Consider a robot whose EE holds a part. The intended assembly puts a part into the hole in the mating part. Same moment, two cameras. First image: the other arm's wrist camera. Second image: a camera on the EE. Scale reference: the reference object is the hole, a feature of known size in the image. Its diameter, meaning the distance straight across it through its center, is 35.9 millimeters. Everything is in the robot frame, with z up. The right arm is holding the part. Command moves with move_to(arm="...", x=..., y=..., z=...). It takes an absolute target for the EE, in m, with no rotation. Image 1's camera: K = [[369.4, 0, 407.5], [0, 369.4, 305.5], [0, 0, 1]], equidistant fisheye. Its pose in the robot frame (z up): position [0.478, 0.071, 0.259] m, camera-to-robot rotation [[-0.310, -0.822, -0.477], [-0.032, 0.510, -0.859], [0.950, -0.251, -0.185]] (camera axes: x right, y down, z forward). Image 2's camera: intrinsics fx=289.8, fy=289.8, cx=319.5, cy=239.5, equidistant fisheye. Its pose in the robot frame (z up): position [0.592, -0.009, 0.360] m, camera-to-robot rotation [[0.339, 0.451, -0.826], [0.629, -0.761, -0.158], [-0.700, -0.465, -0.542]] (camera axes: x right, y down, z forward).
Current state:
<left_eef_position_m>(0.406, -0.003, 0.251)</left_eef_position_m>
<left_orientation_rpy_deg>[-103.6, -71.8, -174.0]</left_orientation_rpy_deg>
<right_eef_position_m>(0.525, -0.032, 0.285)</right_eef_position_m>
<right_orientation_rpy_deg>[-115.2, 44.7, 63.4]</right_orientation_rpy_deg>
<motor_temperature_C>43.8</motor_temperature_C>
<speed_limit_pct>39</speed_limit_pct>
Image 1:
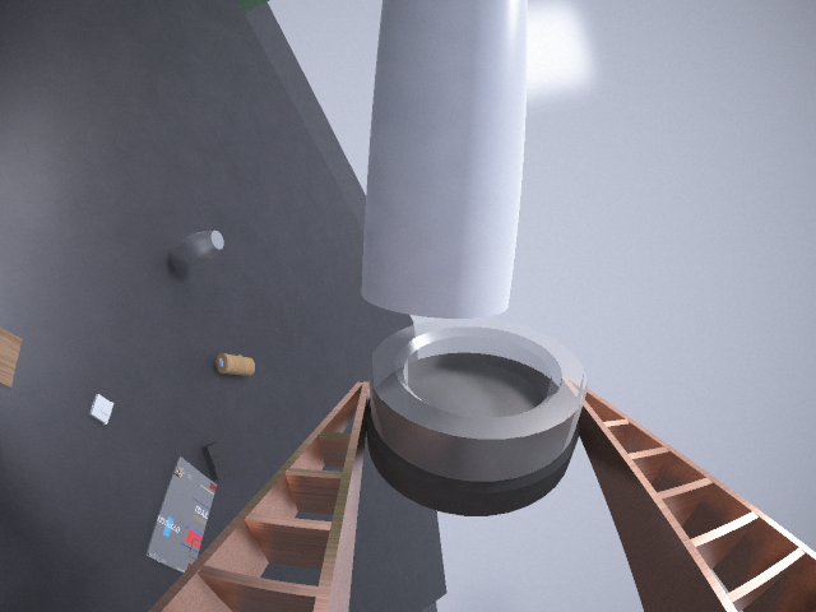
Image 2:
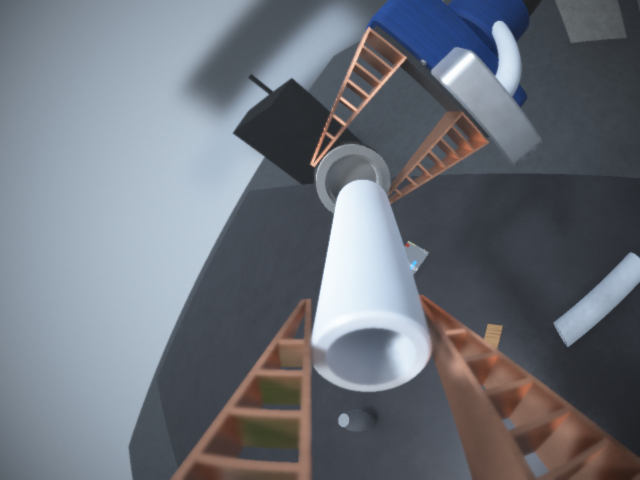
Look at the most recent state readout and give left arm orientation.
[-103.6, -71.8, -174.0]

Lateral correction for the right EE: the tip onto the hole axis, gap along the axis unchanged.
move_to(arm="right", x=0.523, y=-0.026, z=0.296)
